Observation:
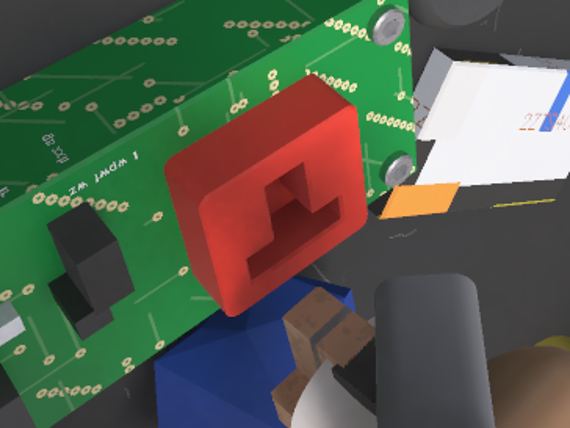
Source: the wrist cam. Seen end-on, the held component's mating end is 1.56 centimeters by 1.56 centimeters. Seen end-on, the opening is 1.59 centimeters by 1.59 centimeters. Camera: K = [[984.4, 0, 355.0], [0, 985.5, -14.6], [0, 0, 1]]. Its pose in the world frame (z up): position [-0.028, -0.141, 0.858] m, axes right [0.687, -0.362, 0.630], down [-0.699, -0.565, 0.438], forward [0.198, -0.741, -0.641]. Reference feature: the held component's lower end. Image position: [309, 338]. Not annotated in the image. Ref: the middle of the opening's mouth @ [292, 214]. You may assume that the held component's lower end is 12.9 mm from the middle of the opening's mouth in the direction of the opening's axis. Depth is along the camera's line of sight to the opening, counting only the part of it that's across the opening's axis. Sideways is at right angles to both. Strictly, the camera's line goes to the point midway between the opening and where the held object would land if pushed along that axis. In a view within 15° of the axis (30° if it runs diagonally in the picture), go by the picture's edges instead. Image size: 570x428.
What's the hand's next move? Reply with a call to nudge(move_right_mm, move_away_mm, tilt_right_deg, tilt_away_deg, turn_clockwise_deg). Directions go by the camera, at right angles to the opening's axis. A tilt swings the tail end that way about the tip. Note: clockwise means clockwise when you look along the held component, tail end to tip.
nudge(9.5, -3.6, -7, 3, 0)
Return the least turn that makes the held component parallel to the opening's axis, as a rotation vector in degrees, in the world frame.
[3, -8, 0]
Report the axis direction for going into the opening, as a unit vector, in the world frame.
[0.00, 0.00, -1.00]
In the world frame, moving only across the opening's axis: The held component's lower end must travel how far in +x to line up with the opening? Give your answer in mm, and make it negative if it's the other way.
10
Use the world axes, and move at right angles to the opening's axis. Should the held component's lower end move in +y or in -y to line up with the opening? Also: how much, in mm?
+y, 3 mm
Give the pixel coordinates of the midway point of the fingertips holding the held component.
[433, 392]
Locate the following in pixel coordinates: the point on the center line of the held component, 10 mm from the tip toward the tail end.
[364, 383]
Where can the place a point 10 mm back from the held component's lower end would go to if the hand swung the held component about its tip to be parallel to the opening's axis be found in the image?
[358, 393]
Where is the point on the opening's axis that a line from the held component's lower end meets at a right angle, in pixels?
[352, 273]
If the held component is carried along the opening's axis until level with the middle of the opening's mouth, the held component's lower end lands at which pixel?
[252, 275]
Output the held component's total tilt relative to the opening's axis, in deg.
8°
